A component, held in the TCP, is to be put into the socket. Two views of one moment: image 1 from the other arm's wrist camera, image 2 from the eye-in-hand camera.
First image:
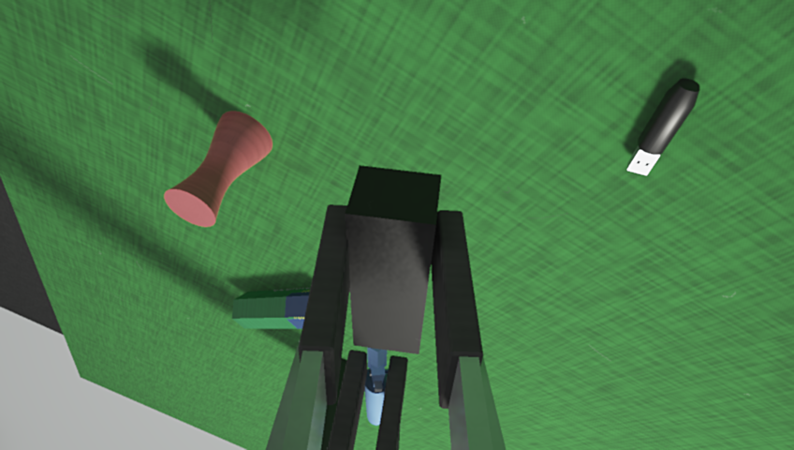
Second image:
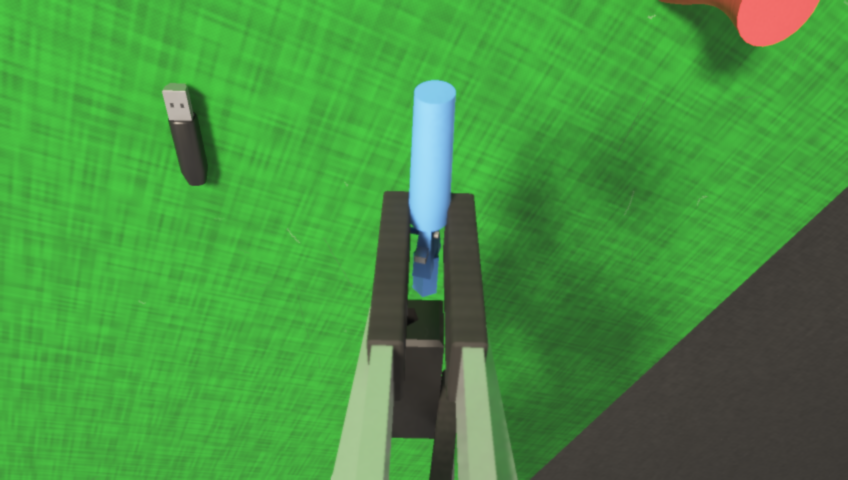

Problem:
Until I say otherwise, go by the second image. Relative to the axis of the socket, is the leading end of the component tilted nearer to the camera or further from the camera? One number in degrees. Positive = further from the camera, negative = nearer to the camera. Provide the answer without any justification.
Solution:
0

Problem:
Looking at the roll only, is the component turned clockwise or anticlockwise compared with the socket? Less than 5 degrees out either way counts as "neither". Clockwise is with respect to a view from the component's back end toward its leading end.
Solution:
clockwise
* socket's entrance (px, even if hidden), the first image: [393, 326]
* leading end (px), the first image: [377, 343]
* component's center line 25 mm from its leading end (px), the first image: [376, 380]
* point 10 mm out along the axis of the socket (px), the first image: [392, 343]
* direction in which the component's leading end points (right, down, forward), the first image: [0.05, -0.68, -0.73]
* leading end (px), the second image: [425, 288]
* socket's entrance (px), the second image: [406, 316]
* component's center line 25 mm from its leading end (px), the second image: [429, 211]
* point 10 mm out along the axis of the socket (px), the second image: [406, 291]
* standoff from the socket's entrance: 0.0112 m
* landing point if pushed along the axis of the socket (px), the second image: [424, 316]
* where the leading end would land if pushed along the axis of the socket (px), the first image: [377, 323]

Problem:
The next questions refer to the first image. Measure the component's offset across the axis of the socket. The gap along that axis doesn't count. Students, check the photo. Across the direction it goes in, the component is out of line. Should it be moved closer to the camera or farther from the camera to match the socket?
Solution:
Closer
